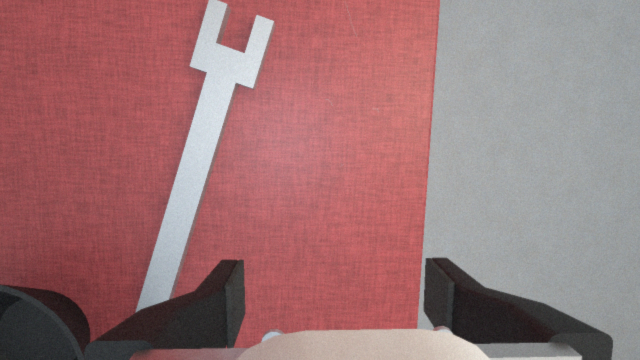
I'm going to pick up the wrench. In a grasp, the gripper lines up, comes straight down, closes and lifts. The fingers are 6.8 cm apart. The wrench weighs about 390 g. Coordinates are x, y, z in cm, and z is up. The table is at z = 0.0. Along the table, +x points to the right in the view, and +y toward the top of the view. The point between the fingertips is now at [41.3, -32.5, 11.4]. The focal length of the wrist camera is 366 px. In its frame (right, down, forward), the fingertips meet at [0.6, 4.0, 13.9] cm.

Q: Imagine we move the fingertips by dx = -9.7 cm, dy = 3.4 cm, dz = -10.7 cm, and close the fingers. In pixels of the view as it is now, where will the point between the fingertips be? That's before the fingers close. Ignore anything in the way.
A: [173, 168]

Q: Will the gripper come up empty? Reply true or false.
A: false
